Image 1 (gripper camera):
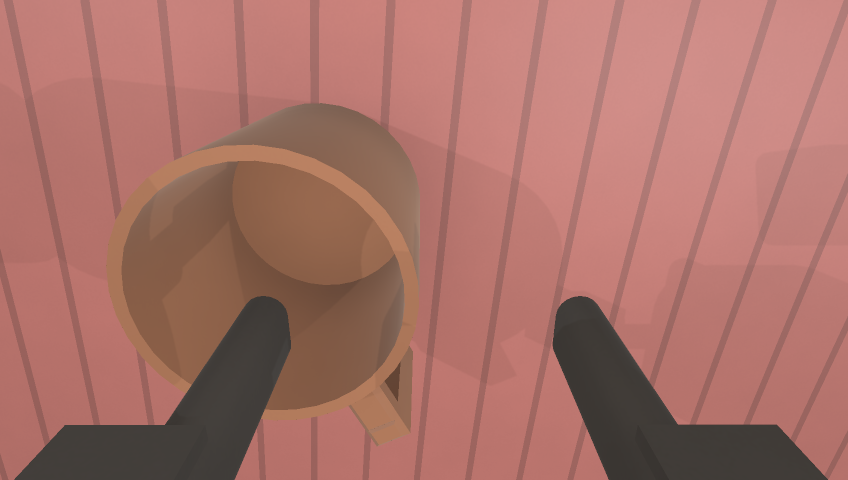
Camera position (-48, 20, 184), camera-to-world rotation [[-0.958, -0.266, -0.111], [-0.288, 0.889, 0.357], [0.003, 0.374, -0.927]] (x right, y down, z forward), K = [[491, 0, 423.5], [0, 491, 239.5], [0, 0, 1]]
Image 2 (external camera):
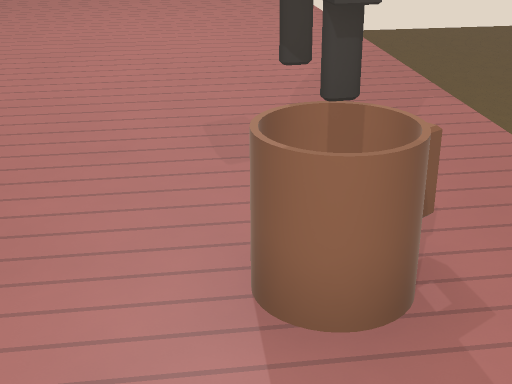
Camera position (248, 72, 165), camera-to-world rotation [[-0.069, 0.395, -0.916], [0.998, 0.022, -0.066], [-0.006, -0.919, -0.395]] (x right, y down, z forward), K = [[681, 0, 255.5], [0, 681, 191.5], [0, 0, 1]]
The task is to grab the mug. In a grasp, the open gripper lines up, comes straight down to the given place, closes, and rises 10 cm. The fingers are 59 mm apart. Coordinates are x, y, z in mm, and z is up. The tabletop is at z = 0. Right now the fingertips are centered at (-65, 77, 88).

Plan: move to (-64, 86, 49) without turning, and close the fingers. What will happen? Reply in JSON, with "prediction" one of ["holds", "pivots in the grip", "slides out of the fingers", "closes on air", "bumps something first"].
{"prediction": "holds"}

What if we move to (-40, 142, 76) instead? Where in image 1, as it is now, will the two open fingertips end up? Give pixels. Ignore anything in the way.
(174, 465) and (378, 465)

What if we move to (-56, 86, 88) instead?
(245, 347) and (501, 347)

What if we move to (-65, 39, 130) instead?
(265, 245) and (766, 245)
